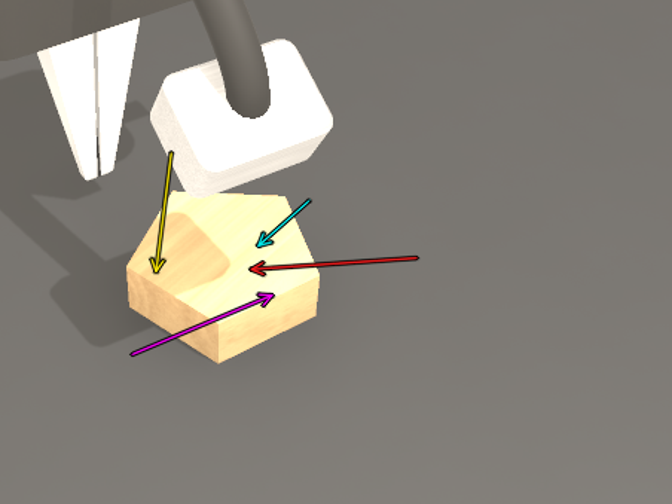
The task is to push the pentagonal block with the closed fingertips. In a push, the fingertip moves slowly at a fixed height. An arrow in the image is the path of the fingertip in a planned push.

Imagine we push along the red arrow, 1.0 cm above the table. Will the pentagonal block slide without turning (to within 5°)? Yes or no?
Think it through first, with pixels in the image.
The push goes from [416, 258] to [251, 269].
In the image, it goes mostly left.
The center of mass is at [224, 269].
The push's line passes through the center of mass.
Pushing left, through the center of mass, slides it with almost no turn.
Answer: Yes
